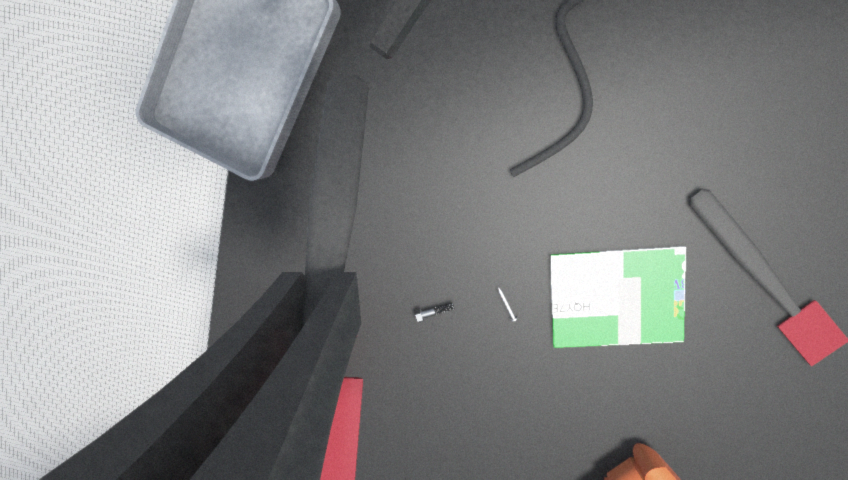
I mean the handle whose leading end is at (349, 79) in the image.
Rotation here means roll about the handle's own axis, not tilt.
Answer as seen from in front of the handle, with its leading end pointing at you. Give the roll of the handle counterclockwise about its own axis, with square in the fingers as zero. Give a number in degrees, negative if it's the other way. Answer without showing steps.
8.3
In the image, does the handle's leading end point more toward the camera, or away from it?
away
